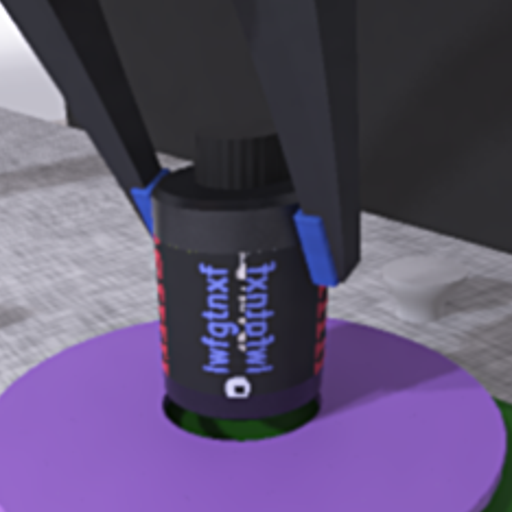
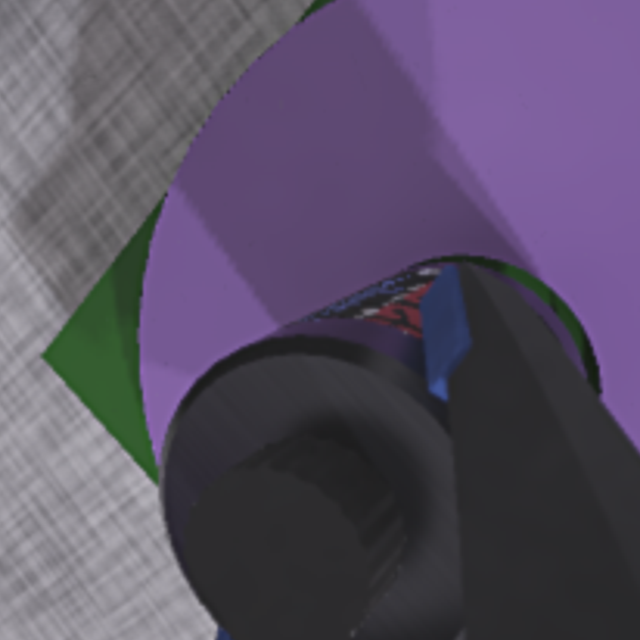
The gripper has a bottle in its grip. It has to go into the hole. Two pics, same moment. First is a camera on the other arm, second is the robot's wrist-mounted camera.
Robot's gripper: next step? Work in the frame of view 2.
It's lined up and straight, so push it straight in.
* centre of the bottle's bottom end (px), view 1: (241, 384)
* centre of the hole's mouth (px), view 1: (240, 399)
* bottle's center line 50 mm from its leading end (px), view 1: (241, 225)
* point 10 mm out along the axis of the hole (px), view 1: (240, 371)
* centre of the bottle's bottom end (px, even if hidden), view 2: (455, 395)
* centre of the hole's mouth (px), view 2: (465, 390)
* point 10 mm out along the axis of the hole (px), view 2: (449, 405)
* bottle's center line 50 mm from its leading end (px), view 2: (353, 491)
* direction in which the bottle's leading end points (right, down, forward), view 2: [0.37, -0.29, 0.88]
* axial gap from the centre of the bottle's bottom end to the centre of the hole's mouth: 5 mm
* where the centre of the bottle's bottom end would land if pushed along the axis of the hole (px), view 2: (463, 388)
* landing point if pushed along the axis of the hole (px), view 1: (242, 399)
